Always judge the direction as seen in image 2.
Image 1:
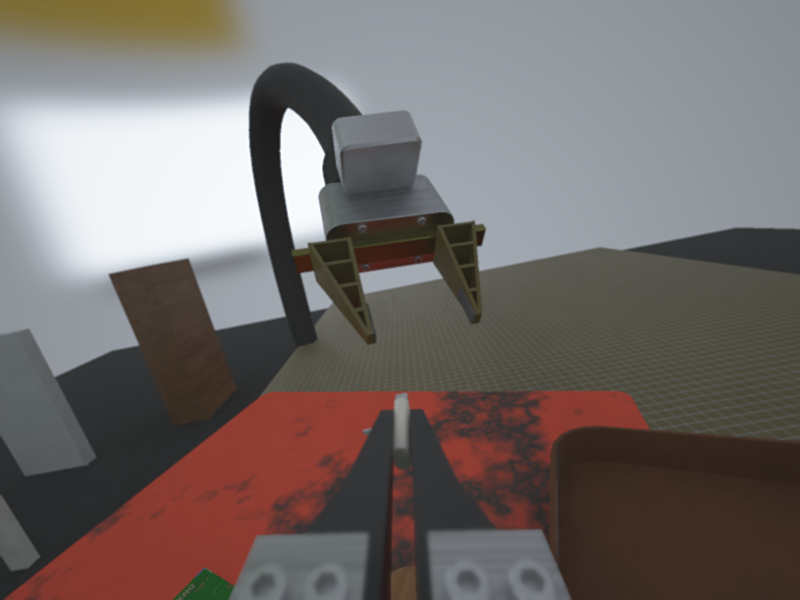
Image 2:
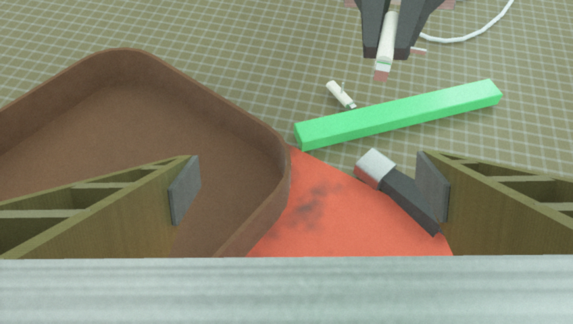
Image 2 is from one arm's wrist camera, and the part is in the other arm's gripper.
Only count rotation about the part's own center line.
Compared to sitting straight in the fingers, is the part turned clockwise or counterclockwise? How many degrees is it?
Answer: Clockwise, 9°
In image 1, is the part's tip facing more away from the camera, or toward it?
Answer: Away
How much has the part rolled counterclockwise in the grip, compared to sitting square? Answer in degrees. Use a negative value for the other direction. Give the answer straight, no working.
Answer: -9
